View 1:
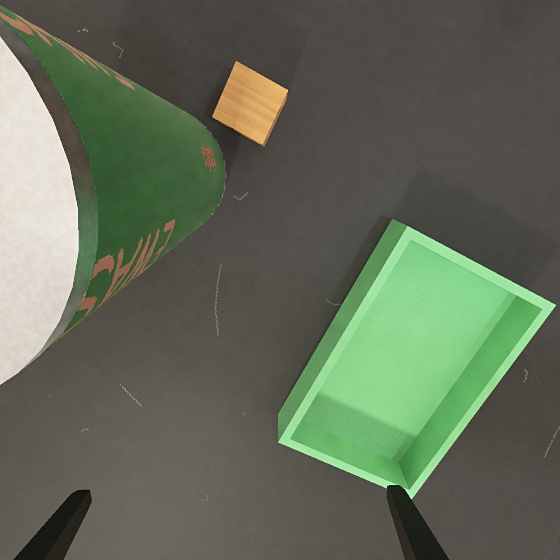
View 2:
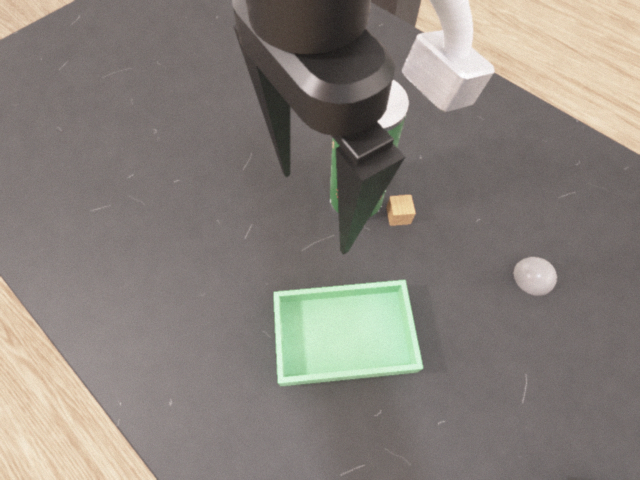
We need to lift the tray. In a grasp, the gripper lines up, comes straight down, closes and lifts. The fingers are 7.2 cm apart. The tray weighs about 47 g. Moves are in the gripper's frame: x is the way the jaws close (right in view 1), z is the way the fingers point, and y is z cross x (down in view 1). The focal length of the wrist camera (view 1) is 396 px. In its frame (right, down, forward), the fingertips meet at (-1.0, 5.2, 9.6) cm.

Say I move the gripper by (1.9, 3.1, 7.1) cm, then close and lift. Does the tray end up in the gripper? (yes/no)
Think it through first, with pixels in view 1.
Open fingertips: (217, 421) and (382, 419)
Their height above the table: 2.9 cm
Way in: clear.
Between the pads: nothing. They close 0.8 cm short of it.
Answer: no
